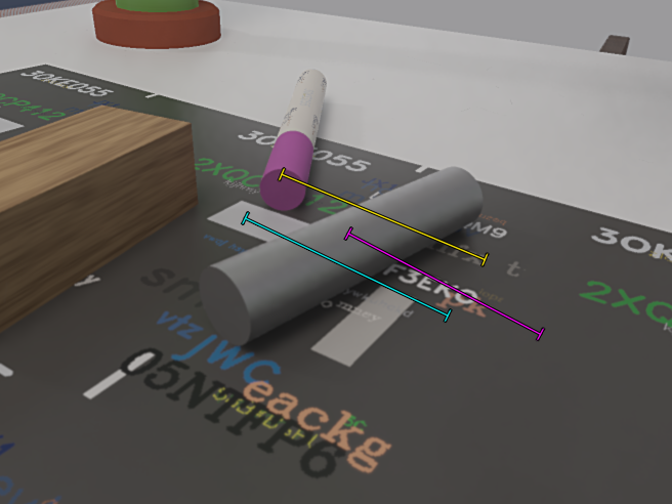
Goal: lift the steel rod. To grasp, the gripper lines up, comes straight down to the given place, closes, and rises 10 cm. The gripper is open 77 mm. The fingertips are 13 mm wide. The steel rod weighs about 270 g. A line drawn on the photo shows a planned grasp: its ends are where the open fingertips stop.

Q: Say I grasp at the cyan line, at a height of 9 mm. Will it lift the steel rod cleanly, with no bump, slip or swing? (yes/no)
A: yes
